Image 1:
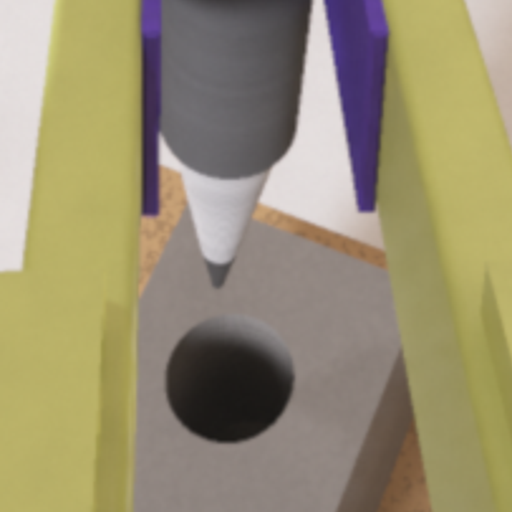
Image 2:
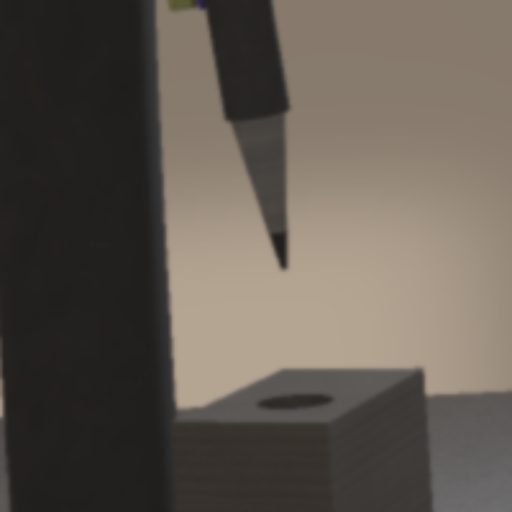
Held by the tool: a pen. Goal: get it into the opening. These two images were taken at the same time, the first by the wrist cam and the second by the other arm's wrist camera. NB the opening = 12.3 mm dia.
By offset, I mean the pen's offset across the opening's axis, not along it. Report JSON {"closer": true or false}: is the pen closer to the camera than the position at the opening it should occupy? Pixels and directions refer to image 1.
{"closer": false}
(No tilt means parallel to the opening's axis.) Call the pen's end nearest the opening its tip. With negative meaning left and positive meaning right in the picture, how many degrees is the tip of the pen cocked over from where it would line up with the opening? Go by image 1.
-7°
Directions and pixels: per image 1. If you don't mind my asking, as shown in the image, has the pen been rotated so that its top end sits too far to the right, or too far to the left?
Its top end sits 7° too far to the right.
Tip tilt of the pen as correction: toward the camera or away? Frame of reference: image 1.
As correction, the tip should be tilted 4° away from the camera.
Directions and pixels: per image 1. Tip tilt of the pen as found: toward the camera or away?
As found, the tip is tilted 4° toward the camera.
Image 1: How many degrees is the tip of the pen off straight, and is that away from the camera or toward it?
4°, toward the camera
